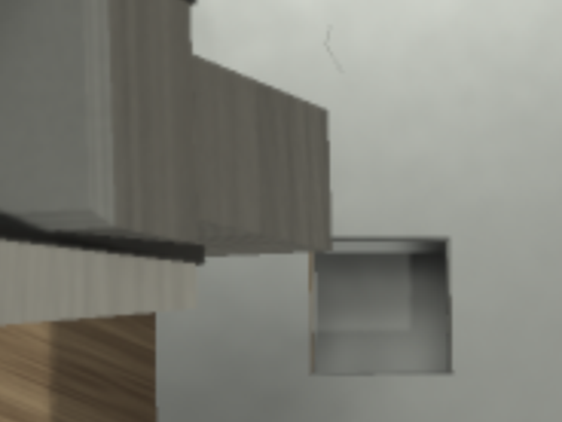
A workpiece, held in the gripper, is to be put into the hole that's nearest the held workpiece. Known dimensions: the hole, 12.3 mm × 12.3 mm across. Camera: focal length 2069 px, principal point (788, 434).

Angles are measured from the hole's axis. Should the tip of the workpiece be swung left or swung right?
It should be swung left.
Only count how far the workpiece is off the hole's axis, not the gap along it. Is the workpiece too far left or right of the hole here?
left
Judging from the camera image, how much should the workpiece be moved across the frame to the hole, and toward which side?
8.4 mm toward the right
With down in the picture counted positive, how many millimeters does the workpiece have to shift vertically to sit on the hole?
3.9 mm
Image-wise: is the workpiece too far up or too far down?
Too far up
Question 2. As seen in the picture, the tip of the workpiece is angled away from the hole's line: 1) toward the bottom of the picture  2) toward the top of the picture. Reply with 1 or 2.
2
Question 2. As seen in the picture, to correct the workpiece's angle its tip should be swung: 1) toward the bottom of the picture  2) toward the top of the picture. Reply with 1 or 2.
1
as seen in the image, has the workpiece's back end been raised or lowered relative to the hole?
it's been lowered.
